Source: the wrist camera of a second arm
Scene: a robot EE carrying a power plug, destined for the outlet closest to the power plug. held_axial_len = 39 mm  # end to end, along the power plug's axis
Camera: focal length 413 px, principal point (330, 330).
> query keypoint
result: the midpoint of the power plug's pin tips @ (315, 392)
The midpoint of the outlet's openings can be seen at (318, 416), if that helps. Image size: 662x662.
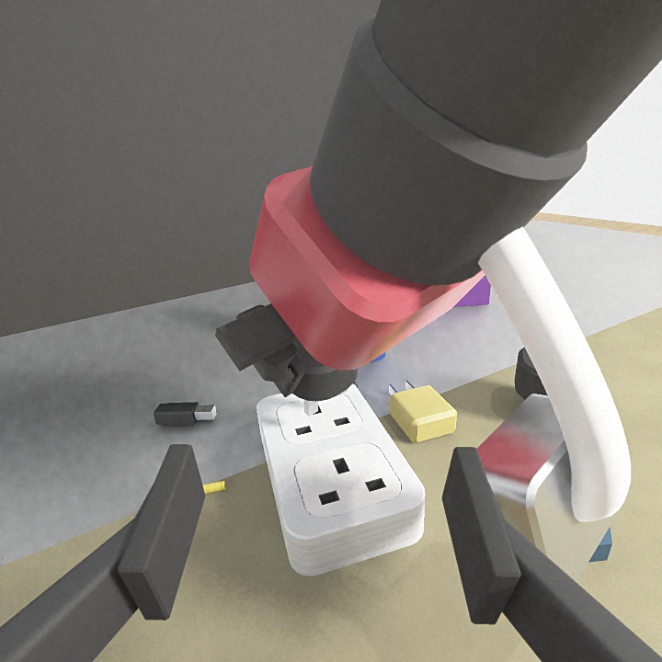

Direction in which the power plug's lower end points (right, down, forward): [-0.01, 0.78, 0.63]
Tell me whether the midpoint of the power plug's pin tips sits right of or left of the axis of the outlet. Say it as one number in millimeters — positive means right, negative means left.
-0.3
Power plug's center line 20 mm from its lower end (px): (315, 366)
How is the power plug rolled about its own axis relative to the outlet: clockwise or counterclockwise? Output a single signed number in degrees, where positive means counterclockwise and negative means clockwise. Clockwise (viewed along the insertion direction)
+25
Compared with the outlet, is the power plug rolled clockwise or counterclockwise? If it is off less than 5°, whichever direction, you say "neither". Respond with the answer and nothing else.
Counterclockwise
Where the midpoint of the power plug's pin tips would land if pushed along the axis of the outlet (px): (317, 414)
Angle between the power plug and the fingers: 26°
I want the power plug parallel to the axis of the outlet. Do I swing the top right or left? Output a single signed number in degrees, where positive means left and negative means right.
+3
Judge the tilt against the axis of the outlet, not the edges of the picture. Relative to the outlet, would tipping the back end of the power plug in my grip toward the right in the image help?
No
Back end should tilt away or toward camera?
away
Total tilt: 15°
